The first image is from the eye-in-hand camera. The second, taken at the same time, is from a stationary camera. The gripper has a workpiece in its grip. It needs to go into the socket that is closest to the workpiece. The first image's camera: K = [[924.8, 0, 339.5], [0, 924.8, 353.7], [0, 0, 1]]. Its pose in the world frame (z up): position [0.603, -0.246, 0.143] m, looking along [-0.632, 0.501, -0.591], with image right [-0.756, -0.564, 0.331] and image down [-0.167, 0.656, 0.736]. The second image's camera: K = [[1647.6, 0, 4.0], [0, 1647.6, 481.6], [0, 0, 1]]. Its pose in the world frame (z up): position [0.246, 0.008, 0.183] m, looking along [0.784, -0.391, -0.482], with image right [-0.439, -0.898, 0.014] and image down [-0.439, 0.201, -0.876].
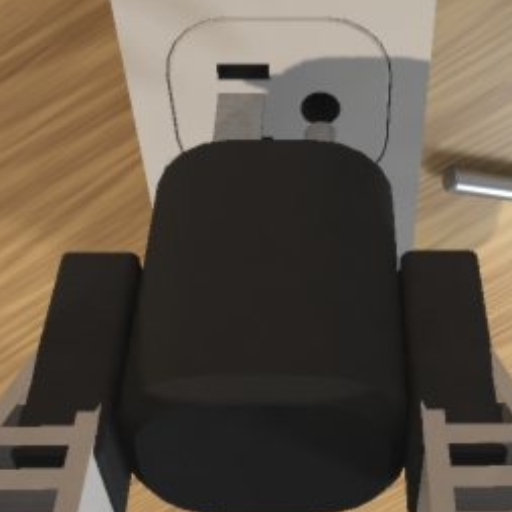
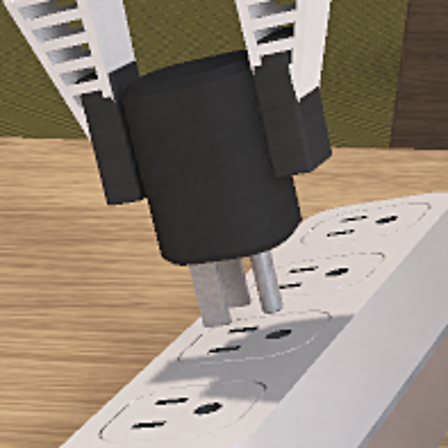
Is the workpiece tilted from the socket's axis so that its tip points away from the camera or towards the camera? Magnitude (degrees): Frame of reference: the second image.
towards, 0.1 deg
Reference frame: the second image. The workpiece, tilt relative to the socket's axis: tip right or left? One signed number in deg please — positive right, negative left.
0.0
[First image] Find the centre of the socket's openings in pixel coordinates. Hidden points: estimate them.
(280, 108)
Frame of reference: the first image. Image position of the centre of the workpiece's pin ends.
(280, 133)
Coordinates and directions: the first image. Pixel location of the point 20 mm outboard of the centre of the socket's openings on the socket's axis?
(276, 199)
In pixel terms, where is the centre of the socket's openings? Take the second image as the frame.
(254, 337)
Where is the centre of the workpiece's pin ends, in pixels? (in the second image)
(249, 313)
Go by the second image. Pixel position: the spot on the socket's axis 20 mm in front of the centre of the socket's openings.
(234, 253)
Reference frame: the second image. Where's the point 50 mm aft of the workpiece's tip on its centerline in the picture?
(197, 96)
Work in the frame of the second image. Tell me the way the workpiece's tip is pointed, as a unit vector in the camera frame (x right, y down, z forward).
[0.27, 0.91, 0.33]
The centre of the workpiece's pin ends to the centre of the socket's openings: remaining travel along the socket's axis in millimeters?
5.7 mm
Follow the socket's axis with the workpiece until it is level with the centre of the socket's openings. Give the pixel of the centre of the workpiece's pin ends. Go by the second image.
(254, 337)
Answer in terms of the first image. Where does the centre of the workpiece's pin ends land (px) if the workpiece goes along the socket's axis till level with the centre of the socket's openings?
(281, 109)
